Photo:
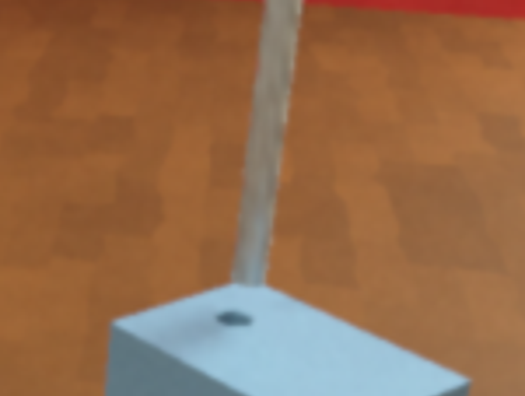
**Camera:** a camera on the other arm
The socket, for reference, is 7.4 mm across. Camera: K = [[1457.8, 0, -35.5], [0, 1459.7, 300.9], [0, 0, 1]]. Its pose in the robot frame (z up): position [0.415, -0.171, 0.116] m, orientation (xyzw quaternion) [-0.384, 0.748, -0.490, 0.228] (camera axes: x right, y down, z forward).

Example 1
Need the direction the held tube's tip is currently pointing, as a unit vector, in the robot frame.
[-0.02, 0.02, -1.00]

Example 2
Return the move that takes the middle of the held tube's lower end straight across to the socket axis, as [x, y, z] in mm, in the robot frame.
[-0.5, 3.4, 0.0]

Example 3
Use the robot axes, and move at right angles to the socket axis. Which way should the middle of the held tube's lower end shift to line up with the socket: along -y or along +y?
+y

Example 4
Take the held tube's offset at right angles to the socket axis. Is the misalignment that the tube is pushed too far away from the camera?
Yes

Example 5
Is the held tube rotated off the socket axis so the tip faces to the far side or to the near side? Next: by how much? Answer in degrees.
near side, 1°
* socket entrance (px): (234, 318)
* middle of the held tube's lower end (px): (248, 280)
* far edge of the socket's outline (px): (235, 311)
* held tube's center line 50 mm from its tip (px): (278, 40)
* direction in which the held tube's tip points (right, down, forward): [-0.04, 0.92, 0.39]
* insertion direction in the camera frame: [-0.03, 0.91, 0.42]

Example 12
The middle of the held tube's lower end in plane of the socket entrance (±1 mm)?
no
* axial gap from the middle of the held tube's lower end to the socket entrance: 7.4 mm
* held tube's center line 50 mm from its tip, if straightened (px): (278, 42)
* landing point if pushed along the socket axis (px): (243, 313)
